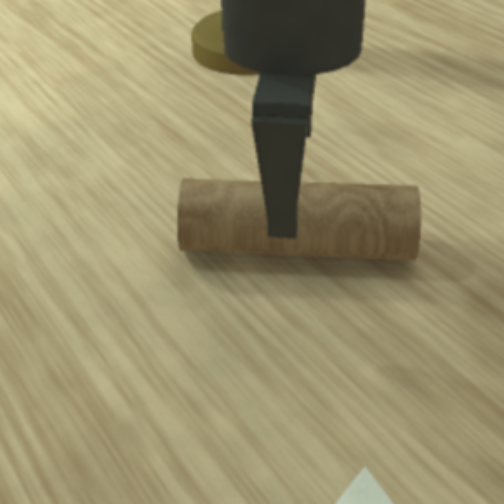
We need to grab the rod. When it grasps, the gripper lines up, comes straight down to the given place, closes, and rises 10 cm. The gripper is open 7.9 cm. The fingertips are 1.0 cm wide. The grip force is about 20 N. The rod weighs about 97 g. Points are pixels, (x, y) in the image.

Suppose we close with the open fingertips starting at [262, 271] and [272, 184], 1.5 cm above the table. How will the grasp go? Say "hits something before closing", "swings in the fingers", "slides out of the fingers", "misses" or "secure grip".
secure grip
